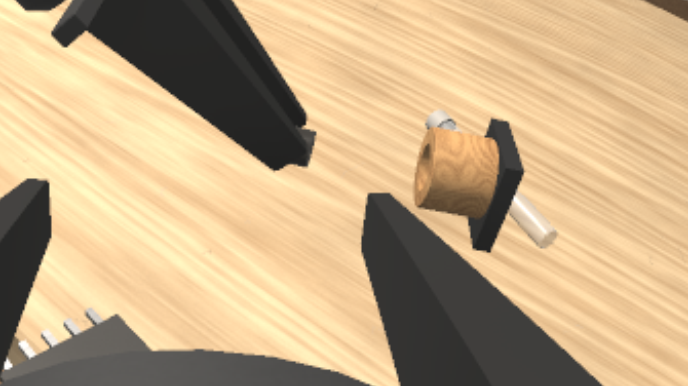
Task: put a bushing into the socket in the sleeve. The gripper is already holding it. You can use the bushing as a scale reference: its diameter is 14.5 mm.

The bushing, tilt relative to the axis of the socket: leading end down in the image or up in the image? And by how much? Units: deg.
Down, 4 degrees

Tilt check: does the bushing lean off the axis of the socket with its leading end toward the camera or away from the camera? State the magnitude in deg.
Toward, 8 degrees

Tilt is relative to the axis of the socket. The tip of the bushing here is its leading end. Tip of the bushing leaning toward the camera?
Yes

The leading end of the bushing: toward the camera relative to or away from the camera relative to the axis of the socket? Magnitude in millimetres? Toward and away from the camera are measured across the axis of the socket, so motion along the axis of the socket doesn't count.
Hard to tell from this view: probably between 2.0 mm toward and 14.0 mm away. A closer look or another angle would help.

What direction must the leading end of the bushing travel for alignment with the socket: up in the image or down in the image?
Up

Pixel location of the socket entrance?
x=424, y=167

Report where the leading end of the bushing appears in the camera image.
x=311, y=149

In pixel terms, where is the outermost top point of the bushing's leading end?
x=315, y=131

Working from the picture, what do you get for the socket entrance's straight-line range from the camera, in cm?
28.1 cm

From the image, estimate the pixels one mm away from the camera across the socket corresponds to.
0.5

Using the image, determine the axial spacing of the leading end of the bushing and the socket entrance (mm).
44.5 mm

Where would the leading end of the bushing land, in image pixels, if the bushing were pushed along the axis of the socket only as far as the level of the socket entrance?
x=423, y=170
